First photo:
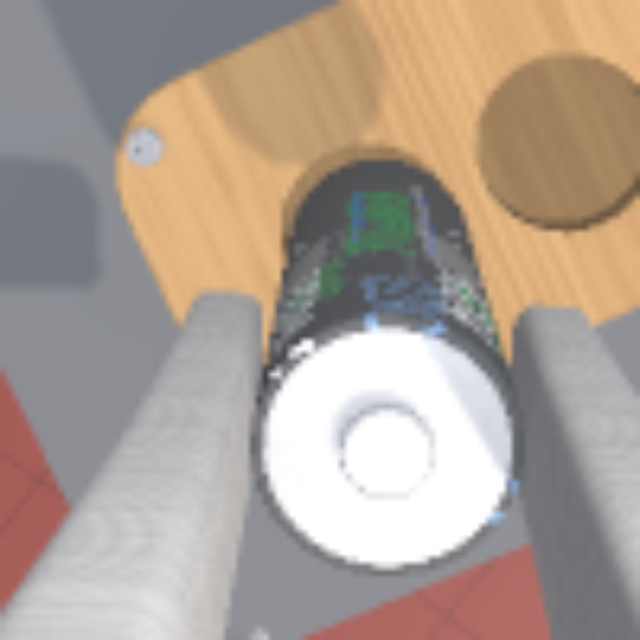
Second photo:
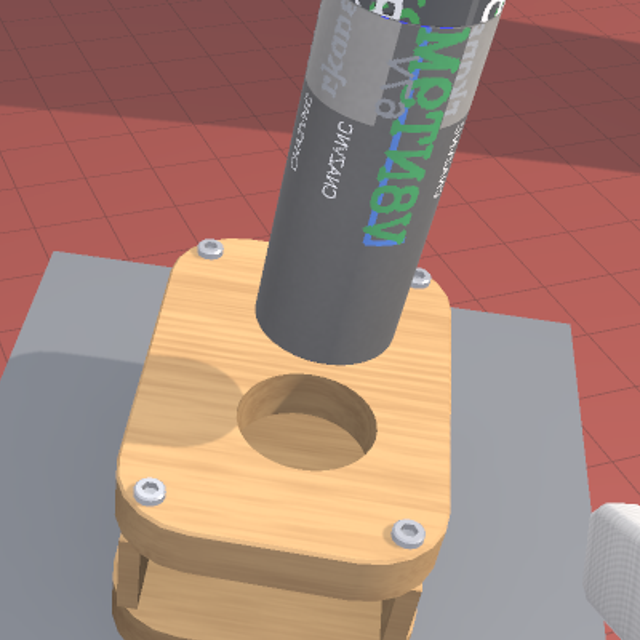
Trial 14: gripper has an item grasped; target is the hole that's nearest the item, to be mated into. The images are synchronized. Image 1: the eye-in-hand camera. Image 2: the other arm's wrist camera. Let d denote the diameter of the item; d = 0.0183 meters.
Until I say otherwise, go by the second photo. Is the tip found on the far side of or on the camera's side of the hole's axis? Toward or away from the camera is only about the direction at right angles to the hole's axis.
Far side
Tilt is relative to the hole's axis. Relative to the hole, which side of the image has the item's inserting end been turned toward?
Left
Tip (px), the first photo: [378, 246]
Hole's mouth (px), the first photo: [368, 231]
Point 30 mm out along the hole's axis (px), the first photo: [361, 276]
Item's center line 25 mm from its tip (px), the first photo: [381, 305]
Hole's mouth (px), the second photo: [306, 420]
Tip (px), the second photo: [324, 320]
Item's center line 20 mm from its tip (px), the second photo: [359, 189]
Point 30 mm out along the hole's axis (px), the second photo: [340, 240]
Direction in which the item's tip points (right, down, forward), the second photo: [-0.10, 0.69, 0.72]
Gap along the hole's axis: 16.4 mm
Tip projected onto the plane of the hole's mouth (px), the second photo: [306, 412]
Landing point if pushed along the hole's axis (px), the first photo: [381, 224]
